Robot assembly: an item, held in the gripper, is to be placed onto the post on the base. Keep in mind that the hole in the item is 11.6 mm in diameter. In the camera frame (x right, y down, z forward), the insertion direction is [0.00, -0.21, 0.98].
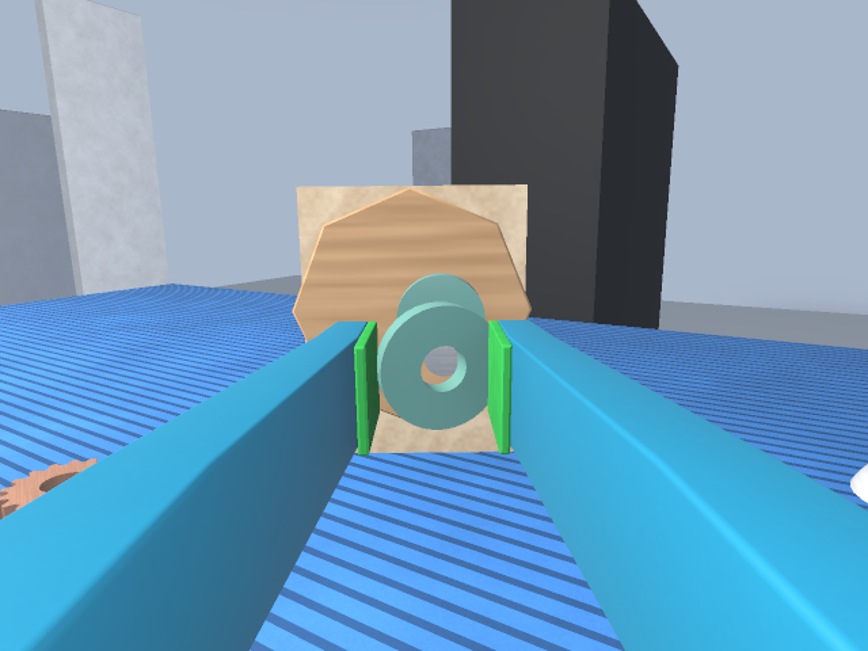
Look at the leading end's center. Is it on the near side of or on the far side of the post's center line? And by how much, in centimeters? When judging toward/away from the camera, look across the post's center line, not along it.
near side, 0.02 cm
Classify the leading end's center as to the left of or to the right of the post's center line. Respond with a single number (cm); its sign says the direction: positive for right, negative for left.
-0.20
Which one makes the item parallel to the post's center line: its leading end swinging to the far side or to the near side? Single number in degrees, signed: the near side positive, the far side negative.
-1
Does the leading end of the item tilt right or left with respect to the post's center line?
left
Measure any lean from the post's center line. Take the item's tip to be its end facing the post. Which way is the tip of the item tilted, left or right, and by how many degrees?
Left, 16 degrees
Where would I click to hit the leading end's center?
[436, 362]
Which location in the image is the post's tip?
[444, 356]
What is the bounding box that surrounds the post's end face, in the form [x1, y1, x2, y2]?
[423, 336, 464, 376]
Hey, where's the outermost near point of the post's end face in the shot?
[442, 336]
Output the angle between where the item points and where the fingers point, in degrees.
16°
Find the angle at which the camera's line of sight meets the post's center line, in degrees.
15°
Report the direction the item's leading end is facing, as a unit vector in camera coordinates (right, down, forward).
[-0.29, -0.20, 0.94]
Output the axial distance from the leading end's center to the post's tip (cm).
0.58 cm
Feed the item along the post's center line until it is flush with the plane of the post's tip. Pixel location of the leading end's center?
[436, 356]
